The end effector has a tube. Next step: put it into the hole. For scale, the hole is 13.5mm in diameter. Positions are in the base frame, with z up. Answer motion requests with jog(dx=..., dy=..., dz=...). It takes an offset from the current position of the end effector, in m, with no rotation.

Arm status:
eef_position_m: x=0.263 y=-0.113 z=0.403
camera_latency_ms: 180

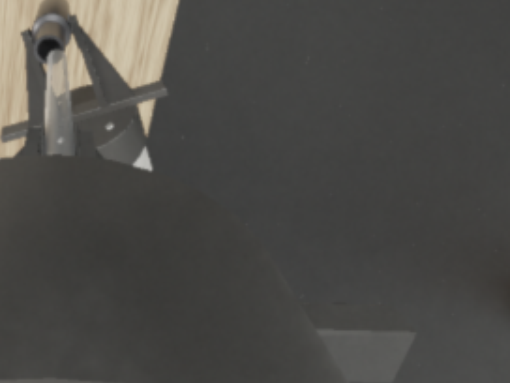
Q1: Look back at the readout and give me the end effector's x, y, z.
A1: x=0.263 y=-0.113 z=0.403

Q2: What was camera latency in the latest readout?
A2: 180 ms
